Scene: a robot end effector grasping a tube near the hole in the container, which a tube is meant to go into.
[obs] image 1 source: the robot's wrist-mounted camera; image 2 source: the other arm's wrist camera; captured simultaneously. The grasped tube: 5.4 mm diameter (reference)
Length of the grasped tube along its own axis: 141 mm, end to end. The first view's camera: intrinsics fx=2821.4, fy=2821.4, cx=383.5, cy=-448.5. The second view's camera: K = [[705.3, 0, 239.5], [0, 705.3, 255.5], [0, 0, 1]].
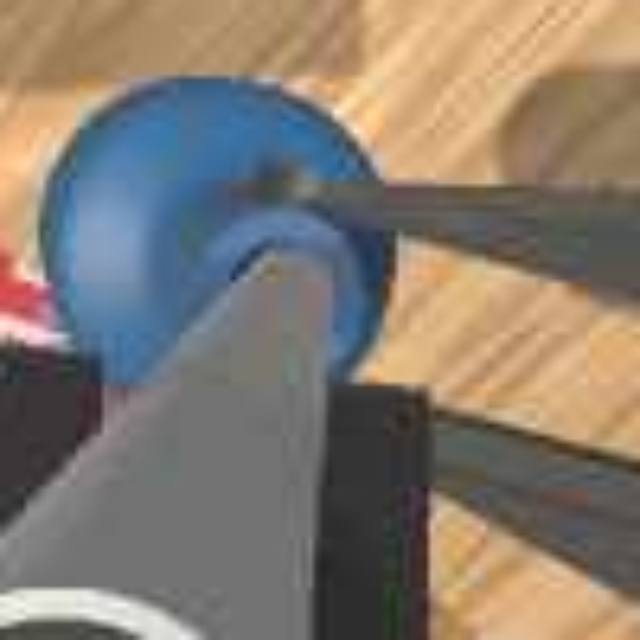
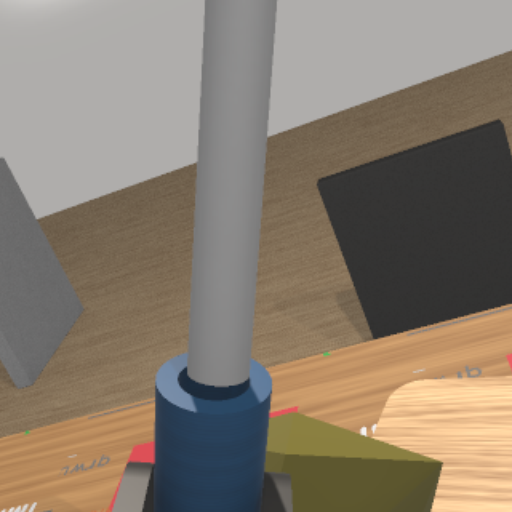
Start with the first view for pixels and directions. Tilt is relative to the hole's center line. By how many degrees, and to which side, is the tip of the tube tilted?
8° to the right
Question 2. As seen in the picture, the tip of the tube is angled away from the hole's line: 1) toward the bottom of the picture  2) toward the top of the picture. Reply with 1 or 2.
1
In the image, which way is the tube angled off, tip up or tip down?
Tip down
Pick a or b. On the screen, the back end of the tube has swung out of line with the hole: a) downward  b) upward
b
